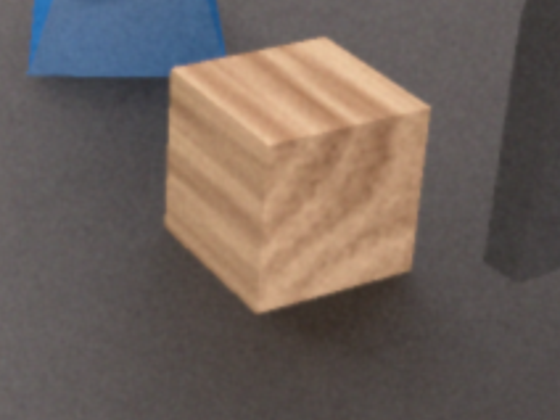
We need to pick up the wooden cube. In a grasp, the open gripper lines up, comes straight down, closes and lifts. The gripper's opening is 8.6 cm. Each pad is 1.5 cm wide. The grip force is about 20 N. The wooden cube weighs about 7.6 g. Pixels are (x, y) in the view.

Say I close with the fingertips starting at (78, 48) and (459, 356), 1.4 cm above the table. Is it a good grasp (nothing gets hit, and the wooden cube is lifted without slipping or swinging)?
Yes.
